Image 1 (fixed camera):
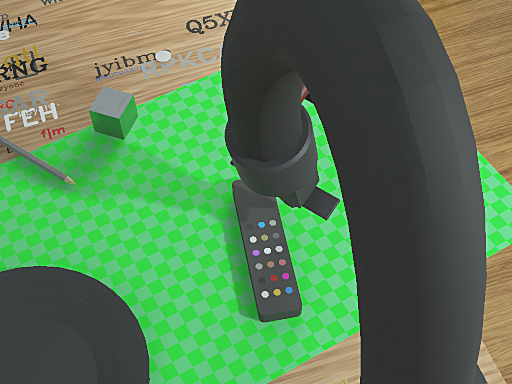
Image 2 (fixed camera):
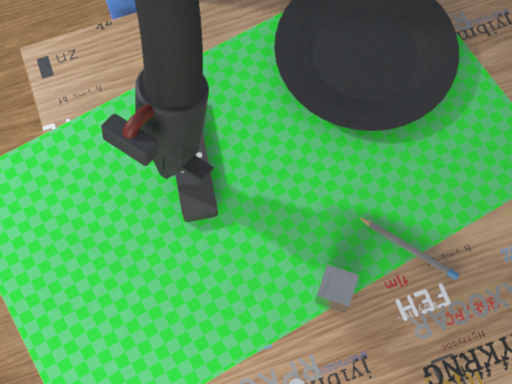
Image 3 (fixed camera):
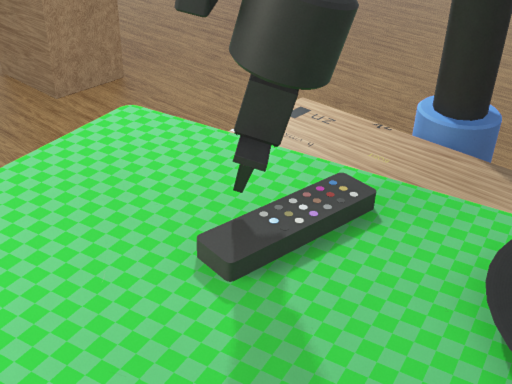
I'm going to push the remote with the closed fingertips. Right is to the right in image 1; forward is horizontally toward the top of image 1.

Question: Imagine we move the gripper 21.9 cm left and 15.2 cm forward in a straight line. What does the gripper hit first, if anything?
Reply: The solid steel cube
